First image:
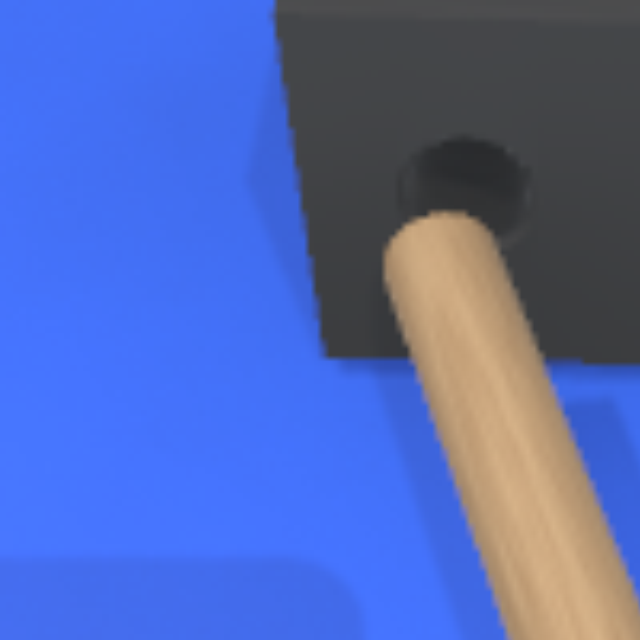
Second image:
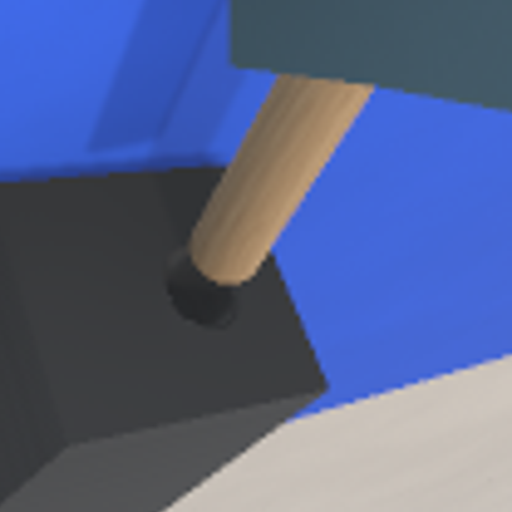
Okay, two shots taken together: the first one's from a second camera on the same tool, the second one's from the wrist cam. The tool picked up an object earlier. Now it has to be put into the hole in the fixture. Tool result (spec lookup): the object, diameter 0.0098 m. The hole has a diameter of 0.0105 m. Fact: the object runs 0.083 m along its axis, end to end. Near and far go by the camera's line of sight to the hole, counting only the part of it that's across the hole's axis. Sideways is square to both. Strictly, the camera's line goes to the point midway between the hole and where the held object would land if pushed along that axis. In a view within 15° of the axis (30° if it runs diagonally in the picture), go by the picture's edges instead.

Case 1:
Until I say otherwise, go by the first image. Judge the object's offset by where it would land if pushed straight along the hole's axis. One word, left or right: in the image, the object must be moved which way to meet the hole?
right

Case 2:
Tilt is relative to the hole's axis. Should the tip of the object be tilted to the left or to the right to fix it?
The tip should be tilted to the right.

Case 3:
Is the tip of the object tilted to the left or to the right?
The tip is tilted to the left.

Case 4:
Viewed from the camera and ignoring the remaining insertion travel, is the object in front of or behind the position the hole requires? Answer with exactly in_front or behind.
behind
